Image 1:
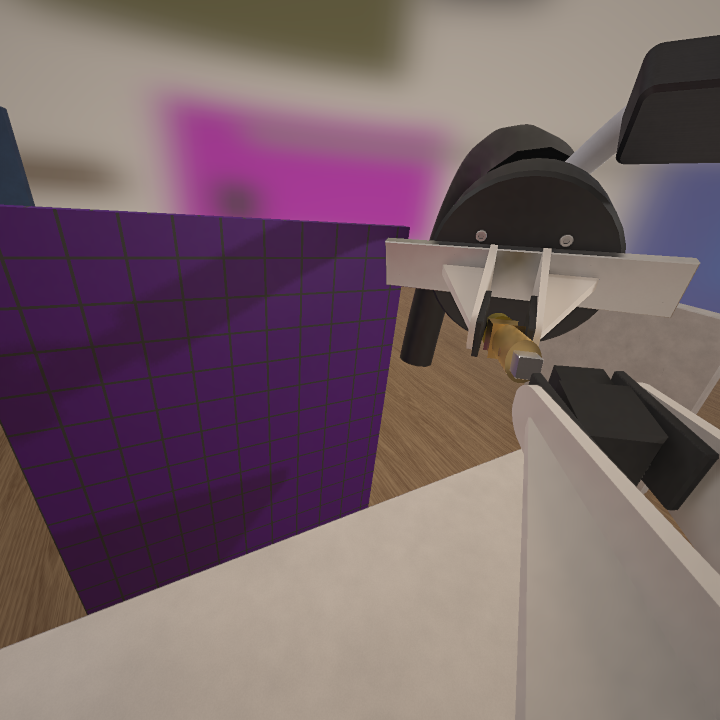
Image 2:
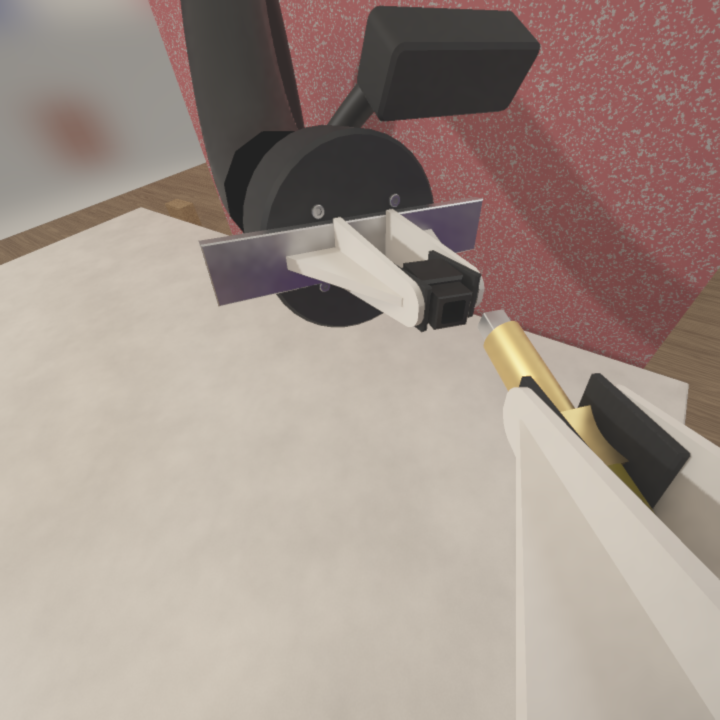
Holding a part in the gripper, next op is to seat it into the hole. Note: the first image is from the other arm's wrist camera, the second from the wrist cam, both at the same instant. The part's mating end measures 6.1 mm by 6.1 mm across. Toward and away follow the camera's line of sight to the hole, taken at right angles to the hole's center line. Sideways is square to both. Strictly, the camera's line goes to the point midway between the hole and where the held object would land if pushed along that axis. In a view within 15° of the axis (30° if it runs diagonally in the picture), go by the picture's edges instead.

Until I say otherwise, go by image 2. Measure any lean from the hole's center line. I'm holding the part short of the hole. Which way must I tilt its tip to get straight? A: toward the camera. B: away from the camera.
B
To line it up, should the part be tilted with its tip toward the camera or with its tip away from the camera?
Tilt it 11° with its tip away from the camera.
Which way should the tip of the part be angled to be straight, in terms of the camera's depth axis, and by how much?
Away from the camera, 11°
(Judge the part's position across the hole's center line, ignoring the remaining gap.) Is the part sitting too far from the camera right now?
Yes
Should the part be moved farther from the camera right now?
No
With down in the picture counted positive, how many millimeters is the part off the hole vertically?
-5.4 mm
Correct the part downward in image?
Yes
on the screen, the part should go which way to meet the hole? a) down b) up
a
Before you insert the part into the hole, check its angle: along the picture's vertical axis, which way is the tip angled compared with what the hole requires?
Up
